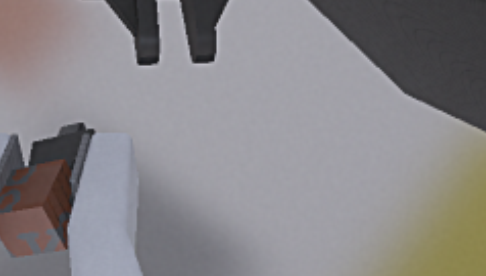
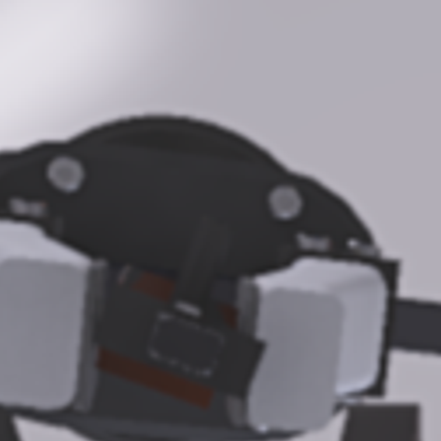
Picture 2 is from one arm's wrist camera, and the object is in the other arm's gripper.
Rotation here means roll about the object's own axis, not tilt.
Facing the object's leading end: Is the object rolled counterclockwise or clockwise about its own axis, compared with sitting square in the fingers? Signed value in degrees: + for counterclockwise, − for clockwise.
-15
